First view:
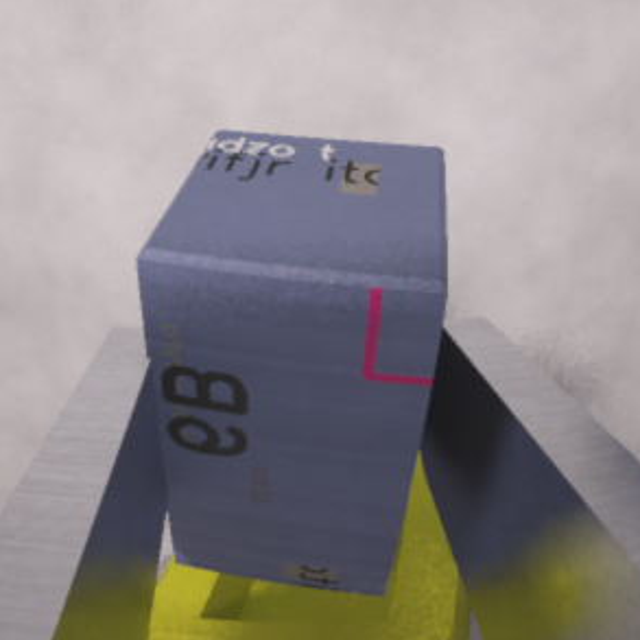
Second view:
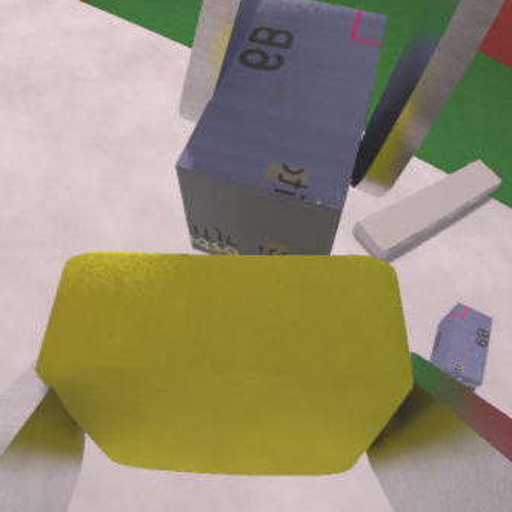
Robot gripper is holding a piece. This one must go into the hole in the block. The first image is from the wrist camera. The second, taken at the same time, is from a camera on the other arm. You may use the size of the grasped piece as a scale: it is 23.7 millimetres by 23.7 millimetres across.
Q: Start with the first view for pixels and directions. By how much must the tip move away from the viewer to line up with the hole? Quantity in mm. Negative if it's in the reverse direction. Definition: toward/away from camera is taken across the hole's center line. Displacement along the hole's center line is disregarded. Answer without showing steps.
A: 3.8

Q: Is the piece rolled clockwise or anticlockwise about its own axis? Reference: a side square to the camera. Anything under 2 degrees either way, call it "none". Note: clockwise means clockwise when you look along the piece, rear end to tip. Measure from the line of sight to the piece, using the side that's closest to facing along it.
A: Clockwise

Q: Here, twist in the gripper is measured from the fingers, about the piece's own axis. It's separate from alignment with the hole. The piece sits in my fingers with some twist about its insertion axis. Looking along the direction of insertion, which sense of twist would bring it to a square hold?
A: Counterclockwise

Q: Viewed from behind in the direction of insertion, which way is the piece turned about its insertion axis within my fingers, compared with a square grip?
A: Clockwise

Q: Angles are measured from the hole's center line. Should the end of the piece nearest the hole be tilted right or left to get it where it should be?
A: right

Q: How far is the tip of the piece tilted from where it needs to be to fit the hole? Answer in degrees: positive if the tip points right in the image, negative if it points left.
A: -12°

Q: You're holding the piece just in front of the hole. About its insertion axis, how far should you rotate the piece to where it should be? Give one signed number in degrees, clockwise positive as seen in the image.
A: +2°

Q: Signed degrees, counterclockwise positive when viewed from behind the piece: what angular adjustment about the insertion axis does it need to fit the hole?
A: -2

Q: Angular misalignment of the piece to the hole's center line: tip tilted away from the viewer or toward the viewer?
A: Away

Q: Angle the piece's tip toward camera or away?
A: toward
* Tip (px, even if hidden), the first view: [296, 507]
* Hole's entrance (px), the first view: [310, 555]
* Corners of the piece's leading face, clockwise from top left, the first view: [229, 431], [394, 452], [377, 593], [183, 563]
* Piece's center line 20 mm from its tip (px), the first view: [302, 399]
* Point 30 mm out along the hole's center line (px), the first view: [251, 384]
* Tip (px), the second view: [254, 235]
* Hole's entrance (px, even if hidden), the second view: [238, 318]
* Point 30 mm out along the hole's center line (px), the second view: [244, 170]
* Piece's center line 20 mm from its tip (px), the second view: [290, 139]
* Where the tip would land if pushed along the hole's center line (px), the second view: [252, 306]
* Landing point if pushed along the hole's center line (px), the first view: [319, 572]

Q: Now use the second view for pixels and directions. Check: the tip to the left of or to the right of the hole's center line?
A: Right

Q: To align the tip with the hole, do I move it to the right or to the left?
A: Left
